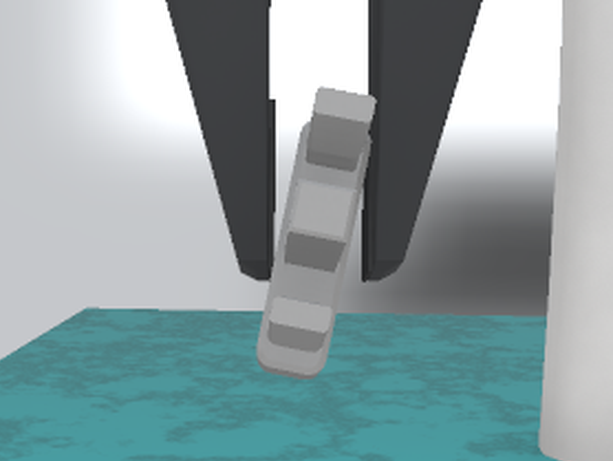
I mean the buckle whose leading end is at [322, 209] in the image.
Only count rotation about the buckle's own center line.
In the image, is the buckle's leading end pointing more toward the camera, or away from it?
toward
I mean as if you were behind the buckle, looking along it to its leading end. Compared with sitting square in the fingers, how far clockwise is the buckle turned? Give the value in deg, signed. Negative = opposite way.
-11
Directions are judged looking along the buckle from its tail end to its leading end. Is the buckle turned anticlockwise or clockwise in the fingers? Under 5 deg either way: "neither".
anticlockwise
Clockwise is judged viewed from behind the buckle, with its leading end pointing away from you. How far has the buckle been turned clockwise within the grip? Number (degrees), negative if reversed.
-11
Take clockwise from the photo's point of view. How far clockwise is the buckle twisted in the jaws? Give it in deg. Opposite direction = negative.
11
